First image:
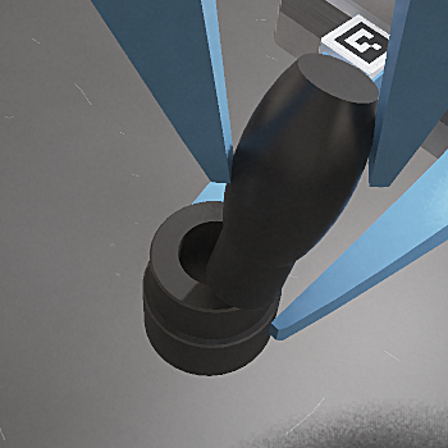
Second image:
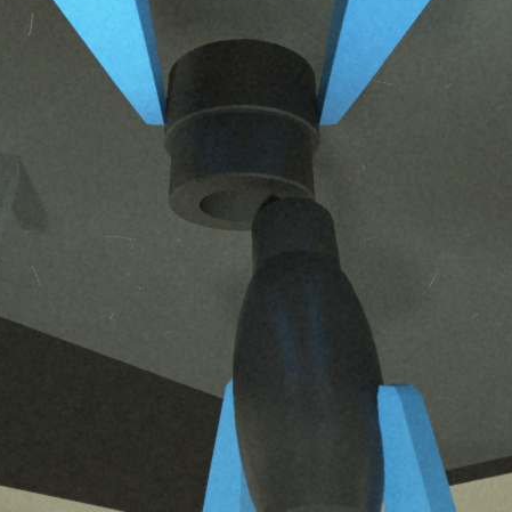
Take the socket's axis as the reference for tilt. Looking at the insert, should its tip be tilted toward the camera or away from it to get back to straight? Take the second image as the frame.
toward
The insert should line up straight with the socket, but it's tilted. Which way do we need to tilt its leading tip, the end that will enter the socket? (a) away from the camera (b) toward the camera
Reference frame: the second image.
b
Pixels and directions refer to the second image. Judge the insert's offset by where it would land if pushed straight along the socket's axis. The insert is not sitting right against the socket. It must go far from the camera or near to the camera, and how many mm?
Near to the camera, by 2.4 mm.
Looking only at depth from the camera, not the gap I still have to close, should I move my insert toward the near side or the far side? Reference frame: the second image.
Toward the near side.
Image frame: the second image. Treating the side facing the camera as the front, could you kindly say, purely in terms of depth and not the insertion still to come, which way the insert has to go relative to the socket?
Toward the front
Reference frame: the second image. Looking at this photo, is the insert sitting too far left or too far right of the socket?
It's sitting too far right.
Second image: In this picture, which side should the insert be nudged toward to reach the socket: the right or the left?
It should be nudged toward the left.
